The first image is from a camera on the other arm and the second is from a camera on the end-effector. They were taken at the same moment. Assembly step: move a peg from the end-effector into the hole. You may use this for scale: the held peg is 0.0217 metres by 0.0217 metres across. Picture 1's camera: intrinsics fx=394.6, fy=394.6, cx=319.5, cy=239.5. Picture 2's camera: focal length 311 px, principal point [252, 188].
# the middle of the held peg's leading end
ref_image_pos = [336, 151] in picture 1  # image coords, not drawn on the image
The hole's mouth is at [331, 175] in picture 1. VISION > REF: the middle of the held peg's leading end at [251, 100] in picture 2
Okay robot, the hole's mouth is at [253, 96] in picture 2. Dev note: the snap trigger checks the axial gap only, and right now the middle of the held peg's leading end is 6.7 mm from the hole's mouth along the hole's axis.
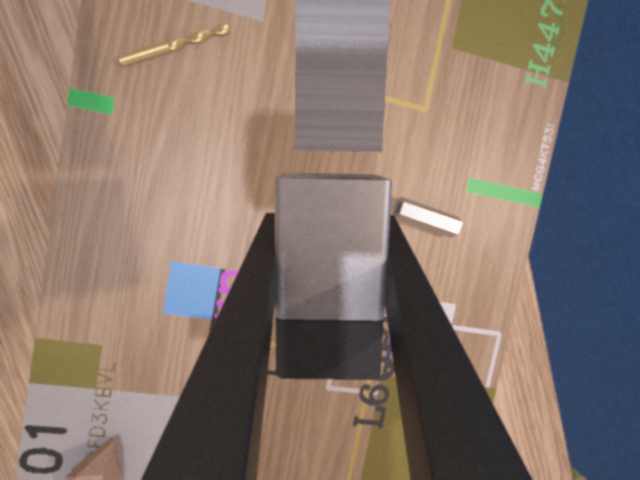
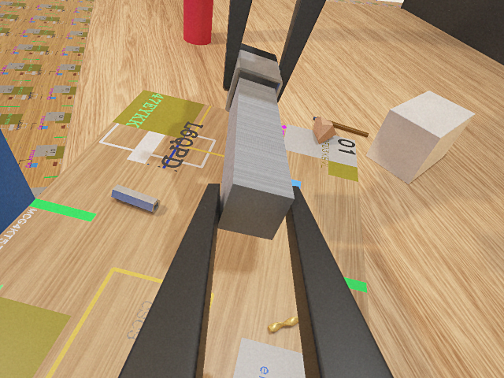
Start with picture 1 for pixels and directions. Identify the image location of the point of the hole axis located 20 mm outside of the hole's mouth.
[333, 100]
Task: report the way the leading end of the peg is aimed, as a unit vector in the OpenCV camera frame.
[-0.02, 0.98, 0.22]
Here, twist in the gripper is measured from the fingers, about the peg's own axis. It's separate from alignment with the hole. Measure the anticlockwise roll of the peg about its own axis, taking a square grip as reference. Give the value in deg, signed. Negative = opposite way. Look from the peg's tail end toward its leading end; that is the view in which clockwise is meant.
-16
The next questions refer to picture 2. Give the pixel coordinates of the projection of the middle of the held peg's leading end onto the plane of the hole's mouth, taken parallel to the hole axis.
[251, 95]
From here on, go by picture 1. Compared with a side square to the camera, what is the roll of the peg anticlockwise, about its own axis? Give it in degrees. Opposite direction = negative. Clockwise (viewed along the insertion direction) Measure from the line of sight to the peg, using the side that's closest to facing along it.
+3
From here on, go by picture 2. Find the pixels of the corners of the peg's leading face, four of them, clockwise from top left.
[239, 77], [274, 88], [262, 121], [229, 111]
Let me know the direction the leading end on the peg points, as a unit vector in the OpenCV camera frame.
[-0.01, -0.63, 0.78]
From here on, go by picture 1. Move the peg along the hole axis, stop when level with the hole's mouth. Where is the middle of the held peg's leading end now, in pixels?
[335, 176]
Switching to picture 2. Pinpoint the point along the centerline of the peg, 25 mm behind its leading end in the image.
[252, 119]
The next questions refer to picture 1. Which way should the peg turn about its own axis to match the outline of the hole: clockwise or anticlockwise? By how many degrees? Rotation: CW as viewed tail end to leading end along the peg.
0 deg
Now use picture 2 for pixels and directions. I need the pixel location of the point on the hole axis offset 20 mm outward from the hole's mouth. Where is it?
[253, 110]
